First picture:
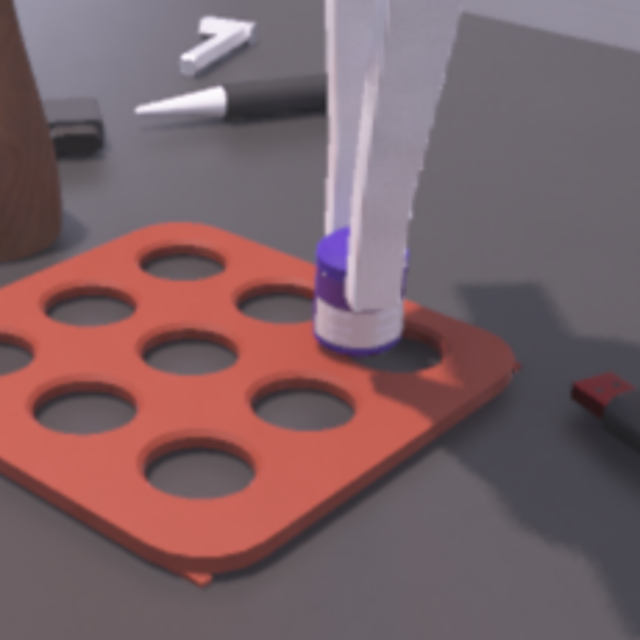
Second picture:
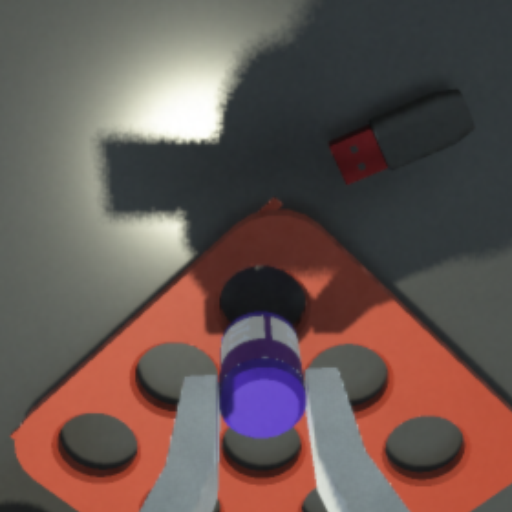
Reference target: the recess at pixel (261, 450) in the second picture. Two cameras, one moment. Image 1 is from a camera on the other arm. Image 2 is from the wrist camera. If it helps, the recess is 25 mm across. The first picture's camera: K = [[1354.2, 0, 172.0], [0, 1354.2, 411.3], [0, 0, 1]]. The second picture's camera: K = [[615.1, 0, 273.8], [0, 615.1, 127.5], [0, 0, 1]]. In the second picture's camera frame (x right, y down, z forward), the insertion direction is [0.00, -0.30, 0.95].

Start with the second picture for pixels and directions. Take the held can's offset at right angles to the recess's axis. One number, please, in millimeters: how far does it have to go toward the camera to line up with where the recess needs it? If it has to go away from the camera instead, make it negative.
-42 mm
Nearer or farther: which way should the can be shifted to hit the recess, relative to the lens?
Farther
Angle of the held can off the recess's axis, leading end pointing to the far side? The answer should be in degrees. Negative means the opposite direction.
-1
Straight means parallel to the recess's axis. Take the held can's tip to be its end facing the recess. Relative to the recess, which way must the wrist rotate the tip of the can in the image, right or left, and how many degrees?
Right, 3 degrees
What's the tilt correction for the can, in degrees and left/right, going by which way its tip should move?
3° right
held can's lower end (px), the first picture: x=355, y=337
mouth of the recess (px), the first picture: x=190, y=347
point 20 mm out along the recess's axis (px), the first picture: x=190, y=275
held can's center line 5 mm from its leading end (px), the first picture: x=357, y=320
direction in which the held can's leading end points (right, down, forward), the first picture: [0.02, 0.82, 0.58]
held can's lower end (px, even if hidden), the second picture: x=259, y=340
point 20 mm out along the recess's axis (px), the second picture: x=260, y=507
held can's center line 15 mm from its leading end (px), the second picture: x=261, y=376
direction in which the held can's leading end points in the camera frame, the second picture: [-0.06, -0.31, 0.95]
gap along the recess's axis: 0.2 cm
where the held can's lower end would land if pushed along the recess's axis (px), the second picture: x=259, y=336
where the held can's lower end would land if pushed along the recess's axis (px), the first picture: x=355, y=343
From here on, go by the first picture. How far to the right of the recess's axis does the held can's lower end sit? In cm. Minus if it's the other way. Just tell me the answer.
4.1
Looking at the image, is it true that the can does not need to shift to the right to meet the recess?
Yes
